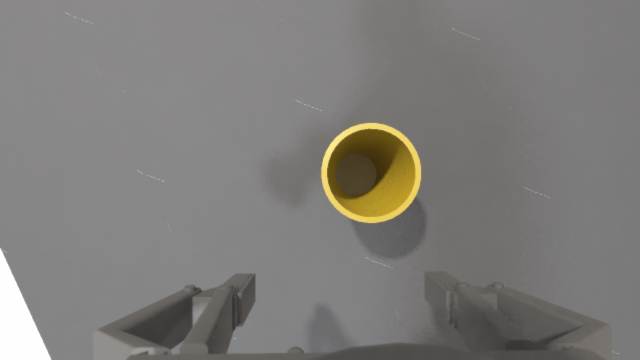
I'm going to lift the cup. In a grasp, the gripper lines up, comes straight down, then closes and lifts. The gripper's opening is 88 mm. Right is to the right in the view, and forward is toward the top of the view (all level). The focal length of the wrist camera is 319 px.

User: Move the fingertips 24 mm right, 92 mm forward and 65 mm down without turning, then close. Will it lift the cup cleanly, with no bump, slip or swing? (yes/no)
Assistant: no

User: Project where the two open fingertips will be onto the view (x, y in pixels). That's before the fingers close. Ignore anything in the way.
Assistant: (306, 130) and (428, 128)

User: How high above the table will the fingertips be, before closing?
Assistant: 57 mm
